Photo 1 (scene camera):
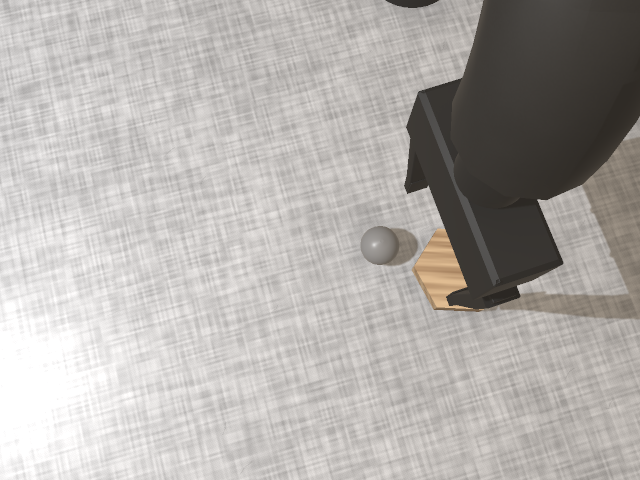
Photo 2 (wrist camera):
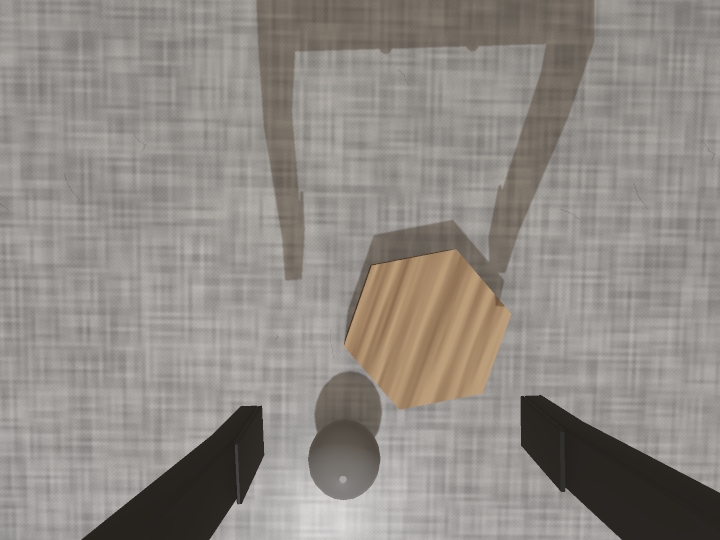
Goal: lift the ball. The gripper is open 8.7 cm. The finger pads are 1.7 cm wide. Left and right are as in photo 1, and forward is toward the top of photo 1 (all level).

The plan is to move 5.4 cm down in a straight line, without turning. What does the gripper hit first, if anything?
The hexagonal wooden block
